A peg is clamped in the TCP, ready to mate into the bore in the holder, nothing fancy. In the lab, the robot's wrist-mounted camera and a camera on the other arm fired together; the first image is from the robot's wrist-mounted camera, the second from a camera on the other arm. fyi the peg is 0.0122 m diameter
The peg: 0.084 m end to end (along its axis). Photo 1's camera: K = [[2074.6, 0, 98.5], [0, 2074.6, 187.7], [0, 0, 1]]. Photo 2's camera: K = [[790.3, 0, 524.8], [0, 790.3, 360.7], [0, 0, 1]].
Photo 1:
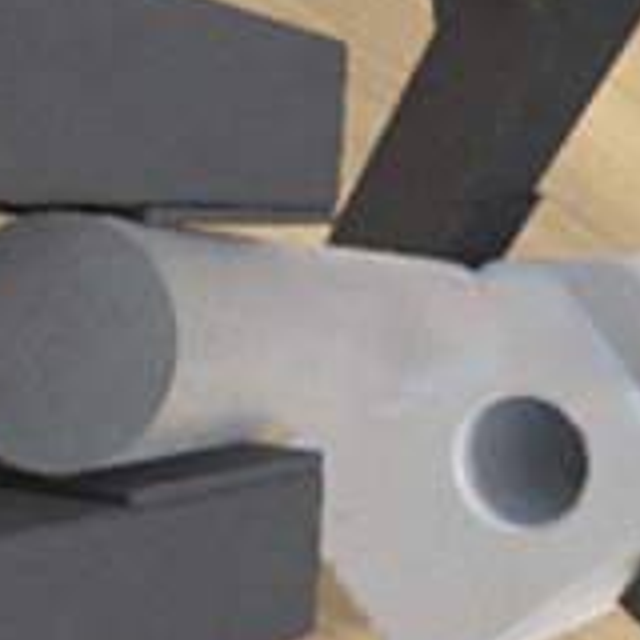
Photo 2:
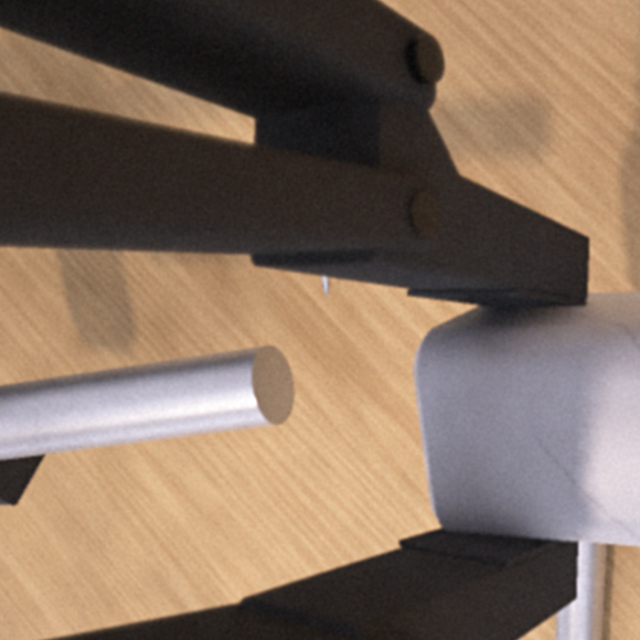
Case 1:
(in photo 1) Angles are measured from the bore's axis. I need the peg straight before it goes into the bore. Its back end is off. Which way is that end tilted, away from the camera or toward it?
Toward the camera.
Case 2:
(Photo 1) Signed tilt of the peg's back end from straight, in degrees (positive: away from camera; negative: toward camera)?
-11°
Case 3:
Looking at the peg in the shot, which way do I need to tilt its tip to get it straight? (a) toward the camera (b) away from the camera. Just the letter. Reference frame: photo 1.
a
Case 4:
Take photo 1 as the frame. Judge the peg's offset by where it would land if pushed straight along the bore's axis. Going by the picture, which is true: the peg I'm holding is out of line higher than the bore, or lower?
higher
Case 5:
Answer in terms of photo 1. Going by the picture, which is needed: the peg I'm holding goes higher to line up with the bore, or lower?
lower
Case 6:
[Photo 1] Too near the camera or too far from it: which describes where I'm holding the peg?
Too near the camera.
